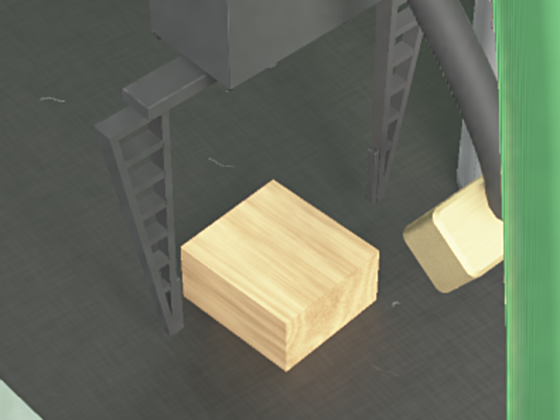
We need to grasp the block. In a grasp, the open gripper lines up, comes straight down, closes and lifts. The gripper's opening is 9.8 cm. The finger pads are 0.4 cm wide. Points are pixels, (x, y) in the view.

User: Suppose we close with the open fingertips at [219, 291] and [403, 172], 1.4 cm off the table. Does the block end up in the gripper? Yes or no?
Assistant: No
